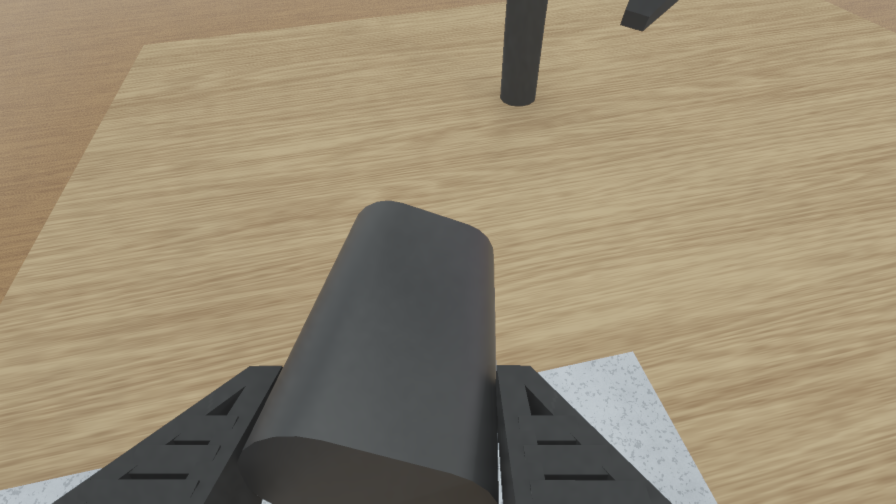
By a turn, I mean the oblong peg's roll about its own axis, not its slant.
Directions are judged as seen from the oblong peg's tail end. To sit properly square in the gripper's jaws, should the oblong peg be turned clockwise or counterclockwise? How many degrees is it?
counterclockwise, 19°

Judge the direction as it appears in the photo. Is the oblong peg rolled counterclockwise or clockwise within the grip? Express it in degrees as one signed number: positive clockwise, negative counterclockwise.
19
